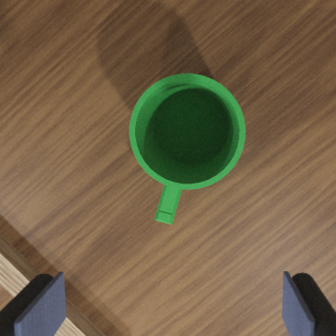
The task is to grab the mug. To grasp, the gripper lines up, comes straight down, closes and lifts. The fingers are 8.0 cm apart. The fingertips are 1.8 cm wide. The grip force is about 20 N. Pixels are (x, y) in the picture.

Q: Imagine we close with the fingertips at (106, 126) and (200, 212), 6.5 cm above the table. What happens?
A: It slips out as the fingers close.
